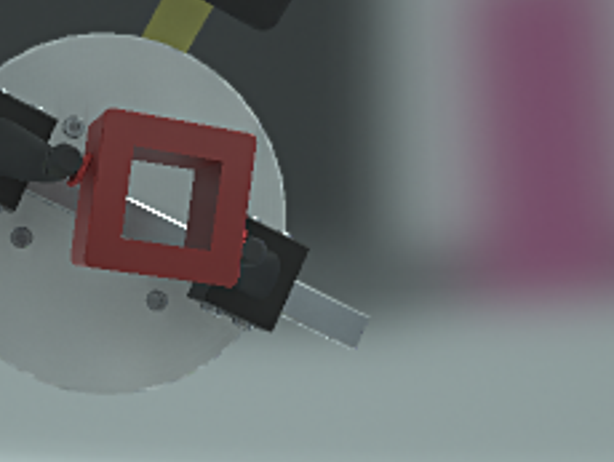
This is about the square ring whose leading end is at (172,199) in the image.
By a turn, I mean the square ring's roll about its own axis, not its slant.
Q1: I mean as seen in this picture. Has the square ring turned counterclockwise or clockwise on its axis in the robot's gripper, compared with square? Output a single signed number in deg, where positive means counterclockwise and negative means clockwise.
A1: 17

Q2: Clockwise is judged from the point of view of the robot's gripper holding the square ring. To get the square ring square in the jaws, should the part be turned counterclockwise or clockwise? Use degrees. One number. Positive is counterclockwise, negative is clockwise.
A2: 17

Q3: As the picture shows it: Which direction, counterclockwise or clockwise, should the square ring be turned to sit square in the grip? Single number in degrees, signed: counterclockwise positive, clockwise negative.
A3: -17

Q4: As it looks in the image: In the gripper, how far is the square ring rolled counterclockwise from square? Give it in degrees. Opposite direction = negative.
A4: 17
